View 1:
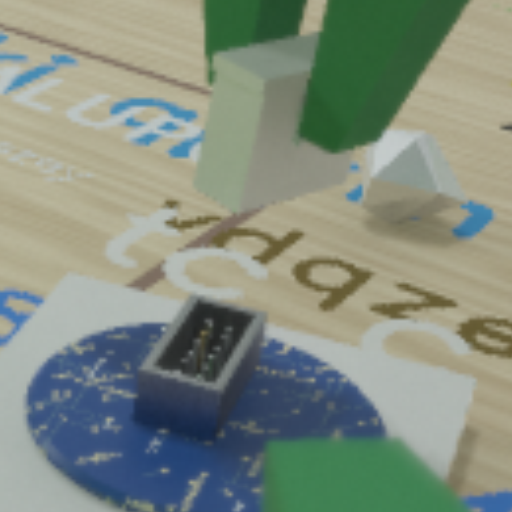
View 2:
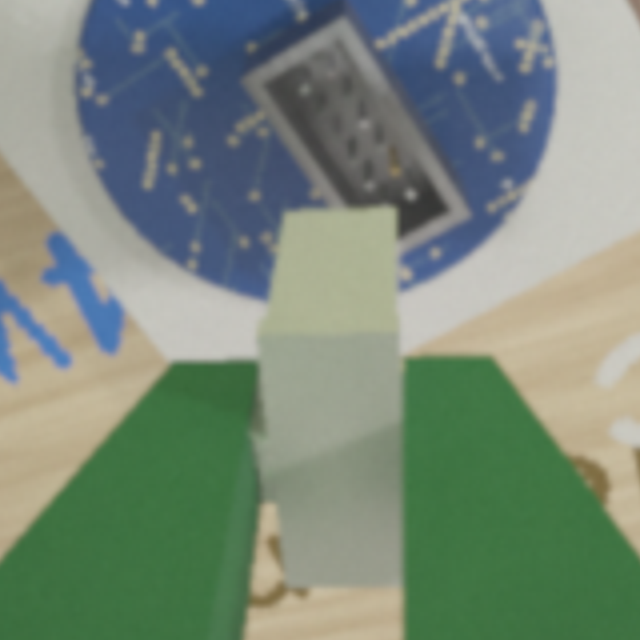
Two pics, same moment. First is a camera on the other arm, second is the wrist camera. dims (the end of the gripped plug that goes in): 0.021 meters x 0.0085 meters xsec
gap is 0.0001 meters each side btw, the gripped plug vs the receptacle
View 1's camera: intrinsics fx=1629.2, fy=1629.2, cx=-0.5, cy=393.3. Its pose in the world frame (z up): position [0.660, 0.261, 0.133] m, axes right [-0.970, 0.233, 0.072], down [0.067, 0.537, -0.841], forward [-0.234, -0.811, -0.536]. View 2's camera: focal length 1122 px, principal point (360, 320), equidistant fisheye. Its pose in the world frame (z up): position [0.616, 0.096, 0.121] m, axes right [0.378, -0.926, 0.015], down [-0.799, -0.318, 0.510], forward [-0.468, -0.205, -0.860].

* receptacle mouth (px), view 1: (205, 339)
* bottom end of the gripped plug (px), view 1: (269, 186)
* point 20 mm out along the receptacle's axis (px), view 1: (226, 211)
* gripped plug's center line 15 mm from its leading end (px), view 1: (294, 82)
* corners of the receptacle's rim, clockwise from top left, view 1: (198, 299), (256, 314), (214, 383), (152, 366)
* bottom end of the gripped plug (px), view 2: (347, 323)
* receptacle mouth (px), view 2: (359, 149)
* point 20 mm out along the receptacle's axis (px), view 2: (362, 241)
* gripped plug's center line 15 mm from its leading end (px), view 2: (339, 436)
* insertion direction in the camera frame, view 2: [-0.02, -0.51, 0.86]
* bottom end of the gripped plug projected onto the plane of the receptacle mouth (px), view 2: (346, 205)
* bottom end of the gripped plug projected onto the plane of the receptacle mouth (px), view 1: (244, 333)
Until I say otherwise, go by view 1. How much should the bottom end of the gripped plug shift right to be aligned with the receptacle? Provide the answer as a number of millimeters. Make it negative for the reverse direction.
-5
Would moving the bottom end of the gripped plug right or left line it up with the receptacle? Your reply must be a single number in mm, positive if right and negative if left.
-5
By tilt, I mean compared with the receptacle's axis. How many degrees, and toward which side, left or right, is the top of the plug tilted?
3 degrees, right
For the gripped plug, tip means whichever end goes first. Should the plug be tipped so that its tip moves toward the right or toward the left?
Its tip should move toward the right.
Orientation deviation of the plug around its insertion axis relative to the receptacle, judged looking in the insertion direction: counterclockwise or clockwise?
clockwise
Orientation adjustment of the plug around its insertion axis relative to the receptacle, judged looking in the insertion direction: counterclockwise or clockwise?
counterclockwise
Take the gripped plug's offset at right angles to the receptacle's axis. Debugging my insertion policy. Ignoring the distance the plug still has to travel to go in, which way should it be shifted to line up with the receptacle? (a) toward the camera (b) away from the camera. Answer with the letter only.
a
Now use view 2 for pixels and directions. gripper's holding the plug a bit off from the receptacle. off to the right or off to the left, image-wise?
to the left
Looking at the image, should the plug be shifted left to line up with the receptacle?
No
